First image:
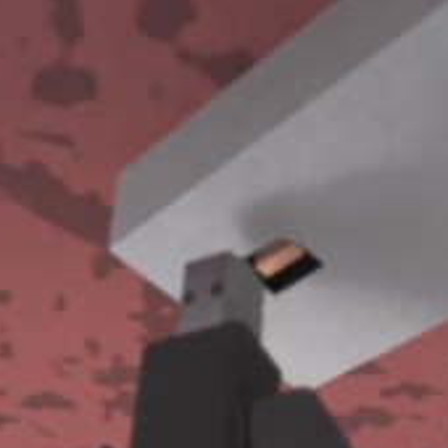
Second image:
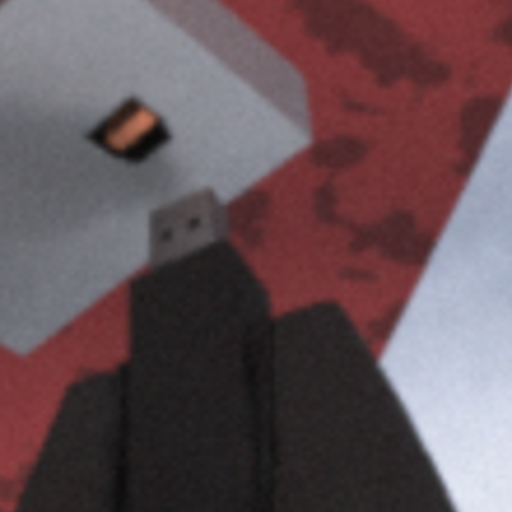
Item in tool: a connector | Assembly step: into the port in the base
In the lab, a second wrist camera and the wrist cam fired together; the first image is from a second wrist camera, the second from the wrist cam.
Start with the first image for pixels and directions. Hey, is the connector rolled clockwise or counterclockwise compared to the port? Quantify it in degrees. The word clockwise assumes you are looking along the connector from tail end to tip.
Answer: 16° clockwise
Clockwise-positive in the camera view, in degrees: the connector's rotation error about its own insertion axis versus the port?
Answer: 16°
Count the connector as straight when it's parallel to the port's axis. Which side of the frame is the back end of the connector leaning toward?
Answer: Left
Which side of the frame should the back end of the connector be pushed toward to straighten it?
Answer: Right
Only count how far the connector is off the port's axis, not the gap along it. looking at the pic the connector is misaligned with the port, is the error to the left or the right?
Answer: to the left
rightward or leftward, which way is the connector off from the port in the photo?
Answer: leftward
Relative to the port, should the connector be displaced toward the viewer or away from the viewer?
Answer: Away from the viewer
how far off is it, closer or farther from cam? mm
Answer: closer, 6.5 mm
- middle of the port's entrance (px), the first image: [280, 264]
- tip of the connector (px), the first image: [221, 275]
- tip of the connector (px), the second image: [194, 218]
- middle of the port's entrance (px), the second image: [131, 134]
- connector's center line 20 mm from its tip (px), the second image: [202, 341]
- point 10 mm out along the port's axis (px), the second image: [128, 188]
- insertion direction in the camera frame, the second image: [-0.03, -0.80, 0.60]
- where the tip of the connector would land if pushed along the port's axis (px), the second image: [193, 173]
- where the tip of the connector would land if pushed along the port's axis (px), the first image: [223, 224]
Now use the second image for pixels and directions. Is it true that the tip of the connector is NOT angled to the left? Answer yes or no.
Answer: no
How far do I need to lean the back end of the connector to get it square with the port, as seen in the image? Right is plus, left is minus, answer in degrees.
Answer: -2°
